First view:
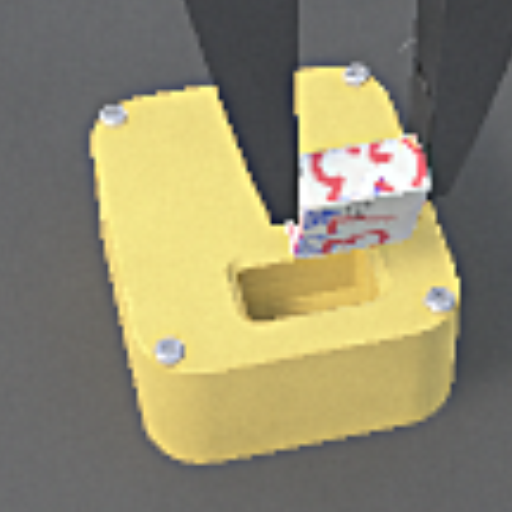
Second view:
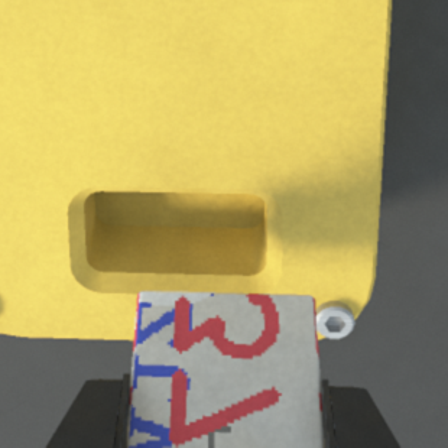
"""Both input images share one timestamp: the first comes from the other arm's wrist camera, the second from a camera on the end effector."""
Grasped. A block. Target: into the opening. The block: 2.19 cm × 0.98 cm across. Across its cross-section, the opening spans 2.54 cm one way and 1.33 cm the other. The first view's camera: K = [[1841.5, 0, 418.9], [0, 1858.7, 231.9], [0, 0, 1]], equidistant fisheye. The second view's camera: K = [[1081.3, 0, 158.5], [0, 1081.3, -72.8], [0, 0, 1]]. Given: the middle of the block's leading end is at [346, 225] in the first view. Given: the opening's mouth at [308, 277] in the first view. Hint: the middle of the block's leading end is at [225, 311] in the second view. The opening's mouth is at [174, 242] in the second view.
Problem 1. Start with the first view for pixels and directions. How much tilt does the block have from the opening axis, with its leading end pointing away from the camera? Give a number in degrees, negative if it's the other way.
21
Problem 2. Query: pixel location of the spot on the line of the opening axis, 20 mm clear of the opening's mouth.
[308, 203]
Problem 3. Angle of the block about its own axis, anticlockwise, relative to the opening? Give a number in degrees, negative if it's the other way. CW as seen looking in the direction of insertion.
0
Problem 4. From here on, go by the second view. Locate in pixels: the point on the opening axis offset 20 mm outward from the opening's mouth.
[167, 343]
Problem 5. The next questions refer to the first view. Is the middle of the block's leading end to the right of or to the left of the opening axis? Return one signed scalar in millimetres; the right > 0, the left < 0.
6.9
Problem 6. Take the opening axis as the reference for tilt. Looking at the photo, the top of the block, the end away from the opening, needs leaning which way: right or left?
left
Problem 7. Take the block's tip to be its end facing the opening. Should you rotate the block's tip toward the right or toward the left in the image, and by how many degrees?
Toward the right, 5°
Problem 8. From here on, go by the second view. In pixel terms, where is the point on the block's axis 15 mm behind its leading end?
[225, 431]
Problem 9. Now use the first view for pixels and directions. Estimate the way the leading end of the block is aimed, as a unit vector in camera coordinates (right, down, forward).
[-0.14, 0.36, 0.92]
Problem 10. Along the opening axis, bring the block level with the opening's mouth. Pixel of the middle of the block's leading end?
[345, 273]
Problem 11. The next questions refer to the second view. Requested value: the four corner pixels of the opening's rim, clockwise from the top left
[81, 198], [268, 202], [266, 285], [85, 280]
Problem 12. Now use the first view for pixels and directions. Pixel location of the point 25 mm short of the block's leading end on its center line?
[362, 171]
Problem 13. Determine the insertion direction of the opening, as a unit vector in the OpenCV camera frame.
[-0.05, 0.67, 0.74]
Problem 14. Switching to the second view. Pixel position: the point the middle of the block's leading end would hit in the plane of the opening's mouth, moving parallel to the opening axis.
[226, 247]
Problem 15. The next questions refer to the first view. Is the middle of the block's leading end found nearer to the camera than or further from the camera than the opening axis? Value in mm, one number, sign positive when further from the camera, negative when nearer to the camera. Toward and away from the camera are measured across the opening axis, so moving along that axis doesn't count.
1.2
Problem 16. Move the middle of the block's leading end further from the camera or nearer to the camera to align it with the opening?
nearer
